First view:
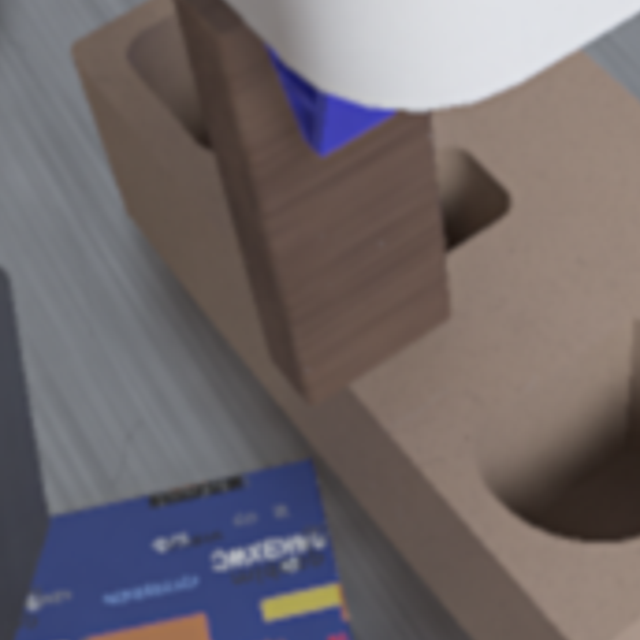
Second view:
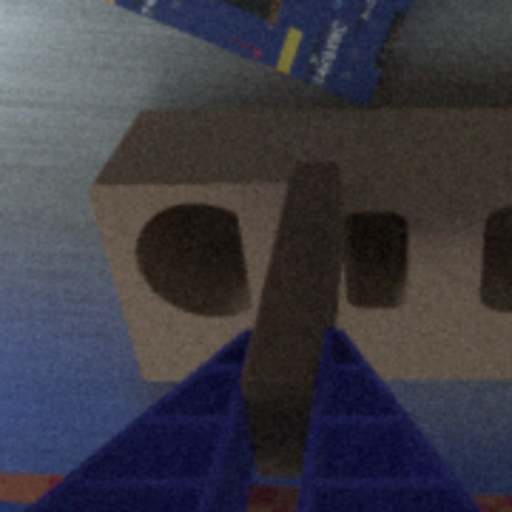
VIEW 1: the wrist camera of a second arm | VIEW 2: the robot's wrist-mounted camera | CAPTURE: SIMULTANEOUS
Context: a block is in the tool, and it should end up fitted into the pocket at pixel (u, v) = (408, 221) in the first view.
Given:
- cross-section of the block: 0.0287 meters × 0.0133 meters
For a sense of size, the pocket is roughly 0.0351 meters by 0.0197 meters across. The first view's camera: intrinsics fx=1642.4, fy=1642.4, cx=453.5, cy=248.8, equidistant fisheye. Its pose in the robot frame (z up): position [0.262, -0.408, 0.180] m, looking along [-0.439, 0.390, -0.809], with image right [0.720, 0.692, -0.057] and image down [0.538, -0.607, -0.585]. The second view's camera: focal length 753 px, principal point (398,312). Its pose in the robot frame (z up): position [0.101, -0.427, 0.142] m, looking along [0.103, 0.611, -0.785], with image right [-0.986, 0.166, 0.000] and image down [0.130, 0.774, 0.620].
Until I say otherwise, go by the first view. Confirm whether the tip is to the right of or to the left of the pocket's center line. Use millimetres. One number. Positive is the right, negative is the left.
-10.8

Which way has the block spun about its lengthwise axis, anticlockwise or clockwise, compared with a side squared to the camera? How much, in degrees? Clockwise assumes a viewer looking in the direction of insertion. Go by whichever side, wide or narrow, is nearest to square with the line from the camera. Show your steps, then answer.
Across its tip, its midline runs from (291,381) to (429,292)
Square to the camera, that would run from (277,352) to (444,320)
So it's rolled about 26° anticlockwise
So: Anticlockwise, 26 degrees

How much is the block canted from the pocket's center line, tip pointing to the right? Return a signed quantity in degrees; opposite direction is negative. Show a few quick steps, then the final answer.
Tip at (361,336)
30 mm back along its center line: (340,226)
If it were straight, that would be at (340,226)
The difference has a component of 0.0 px to the right
At about 6.73 px/mm, that's 0.0 / 6.73 = 0.0 mm
Its tail end leans asin(0.0 / 30) = 0° that way
So: 0

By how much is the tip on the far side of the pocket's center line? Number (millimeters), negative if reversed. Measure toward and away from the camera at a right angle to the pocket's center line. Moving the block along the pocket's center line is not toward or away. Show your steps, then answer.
The first view: tip at (361,336), pocket at (408,221)
The second view: tip at (319,207), pocket at (375,262)
Let g be the gap along the axis, d the offset away from the first view's camera, and s the offset to the right in the first view
s ≈ -10.8 mm
In the first view it looks -17.5 mm out along the axis: 0.6 g + 0.8 d + 0.03 s = -17.5
In the second view it looks -16.8 mm across the axis (right is positive): 0.91 d - 0.42 s = -16.8
Solving: g = 2.6 mm, d = -23.4 mm
So: -23.4
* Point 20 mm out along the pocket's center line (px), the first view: (398,148)
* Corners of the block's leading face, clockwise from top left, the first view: (270,355), (408,268), (451,316), (312,407)
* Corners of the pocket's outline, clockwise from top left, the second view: (340,212), (408,212), (408,308), (346,308)
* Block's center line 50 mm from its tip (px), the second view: (301,317)
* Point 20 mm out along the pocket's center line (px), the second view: (374,302)
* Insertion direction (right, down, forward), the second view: [0.00, -0.62, 0.78]
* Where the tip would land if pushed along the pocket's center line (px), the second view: (319,203)
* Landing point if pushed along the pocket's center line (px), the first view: (362,344)
